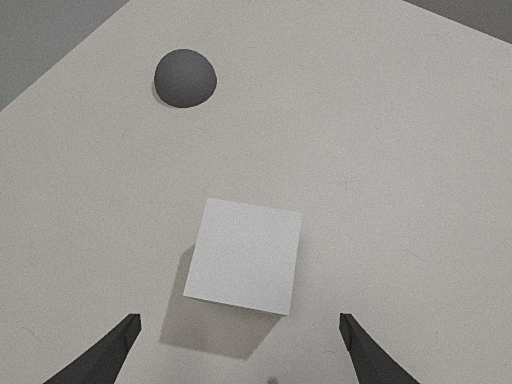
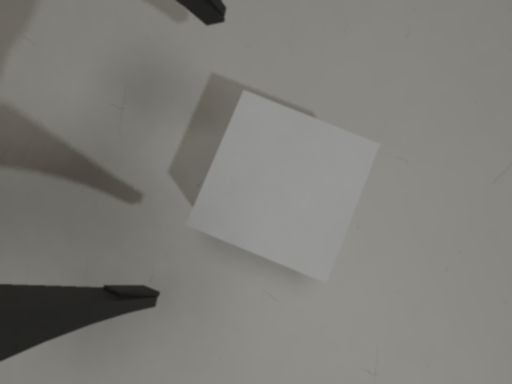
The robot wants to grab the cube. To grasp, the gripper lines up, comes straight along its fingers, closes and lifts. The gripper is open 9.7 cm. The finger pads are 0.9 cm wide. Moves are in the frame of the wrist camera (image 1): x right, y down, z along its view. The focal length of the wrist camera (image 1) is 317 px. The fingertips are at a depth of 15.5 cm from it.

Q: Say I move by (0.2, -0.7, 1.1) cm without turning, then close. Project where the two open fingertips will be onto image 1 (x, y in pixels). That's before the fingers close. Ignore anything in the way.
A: (152, 299) and (336, 299)

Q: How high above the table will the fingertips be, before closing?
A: 7.0 cm

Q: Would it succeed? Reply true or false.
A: false

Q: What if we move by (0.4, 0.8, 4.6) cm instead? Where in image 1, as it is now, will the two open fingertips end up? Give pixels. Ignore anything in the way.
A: (173, 303) and (325, 303)

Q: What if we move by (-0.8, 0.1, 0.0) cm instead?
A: (124, 324) and (322, 323)

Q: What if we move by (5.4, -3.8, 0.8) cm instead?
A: (251, 241) and (440, 240)

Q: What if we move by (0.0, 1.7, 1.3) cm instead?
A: (149, 343) and (333, 343)

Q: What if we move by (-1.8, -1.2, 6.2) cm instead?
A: (147, 267) and (288, 266)

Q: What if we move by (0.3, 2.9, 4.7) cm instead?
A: (172, 336) and (323, 336)

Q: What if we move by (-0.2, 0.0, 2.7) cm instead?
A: (155, 301) and (323, 301)

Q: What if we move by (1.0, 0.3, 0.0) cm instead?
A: (160, 327) and (358, 327)
